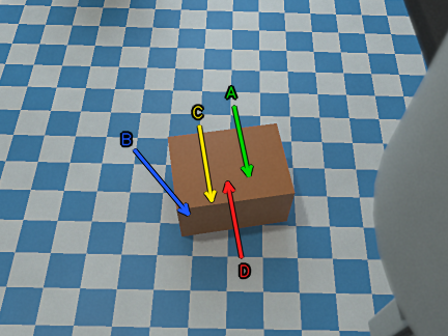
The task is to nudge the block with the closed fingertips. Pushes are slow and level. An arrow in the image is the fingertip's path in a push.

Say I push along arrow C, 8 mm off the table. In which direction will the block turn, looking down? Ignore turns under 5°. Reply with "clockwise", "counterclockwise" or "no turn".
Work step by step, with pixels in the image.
The push goes from (199, 126) to (211, 200).
In the image, it goes mostly down.
The center of mass is at (228, 180). Projected to the push's height, it's at (228, 189).
The push's line passes left of the center of mass.
Pushing down, left of the center of mass, turns it counterclockwise.
Answer: counterclockwise
